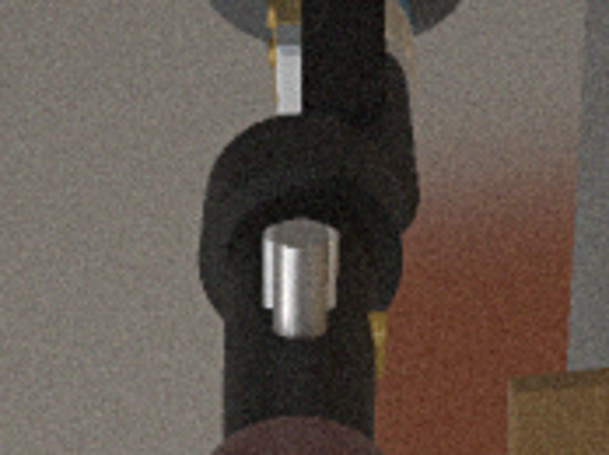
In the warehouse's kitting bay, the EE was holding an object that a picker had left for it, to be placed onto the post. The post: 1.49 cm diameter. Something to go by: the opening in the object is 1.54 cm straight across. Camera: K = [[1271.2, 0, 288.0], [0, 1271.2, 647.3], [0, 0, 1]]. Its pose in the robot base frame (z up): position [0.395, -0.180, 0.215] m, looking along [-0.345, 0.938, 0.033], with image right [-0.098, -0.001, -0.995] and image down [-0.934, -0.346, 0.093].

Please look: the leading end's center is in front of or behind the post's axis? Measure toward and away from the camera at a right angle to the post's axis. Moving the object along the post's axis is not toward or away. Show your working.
Leading end at (301, 206), post at (366, 207)
Gap along the axis ≈ 4.8 mm
Pushed straight on, it lands at (301, 188)
Its miss has a component of 22.2 px toward the viewer
Scale that way ≈ 6.81 px/mm
Offset = 22.2 / 6.81 = 3.3 mm
So: in front
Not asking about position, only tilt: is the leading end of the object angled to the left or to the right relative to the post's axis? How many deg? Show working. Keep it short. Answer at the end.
Leading end at (301, 206)
30 mm back along its center line: (299, 337)
If it were straight, that would be at (299, 337)
The difference has a component of 0.0 px to the left
At about 8.5 px/mm, that's 0.0 / 8.5 = 0.0 mm
Its tail end leans asin(0.0 / 30) = 0° that way
So: 0°
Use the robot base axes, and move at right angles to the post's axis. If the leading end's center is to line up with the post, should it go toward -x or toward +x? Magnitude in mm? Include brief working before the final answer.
Move to the right ≈ 8.8 mm, along [-0.06, -0.03, -1.00]
Move away from the viewer ≈ 3.3 mm, along [-0.88, 0.47, 0.04]
x: 8.8 × -0.06 + 3.3 × -0.88 = -3.4 mm
So: 3.4 mm -x
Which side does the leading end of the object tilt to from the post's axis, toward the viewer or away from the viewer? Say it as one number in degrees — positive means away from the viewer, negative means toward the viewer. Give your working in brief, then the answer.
If it were straight, the object would be seen about 29° from end-on
It's seen about 29° from end-on
Its tail end leans 29 - 29 = 0°
So: 0
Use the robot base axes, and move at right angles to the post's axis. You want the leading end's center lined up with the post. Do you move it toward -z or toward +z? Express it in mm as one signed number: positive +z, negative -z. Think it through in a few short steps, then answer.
Move to the right ≈ 8.8 mm, along [-0.06, -0.03, -1.00]
Move away from the viewer ≈ 3.3 mm, along [-0.88, 0.47, 0.04]
z: 8.8 × -1.0 + 3.3 × 0.04 = -8.7 mm
So: -8.7
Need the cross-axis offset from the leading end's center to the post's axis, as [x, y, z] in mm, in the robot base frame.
[-3.4, 1.2, -8.7]
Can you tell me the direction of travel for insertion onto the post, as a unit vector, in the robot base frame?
[0.46, 0.88, -0.06]
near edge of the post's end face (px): (366, 170)
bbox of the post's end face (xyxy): [327, 170, 405, 243]
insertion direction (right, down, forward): [0.01, -0.74, 0.67]
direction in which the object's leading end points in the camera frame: [0.01, -0.74, 0.67]
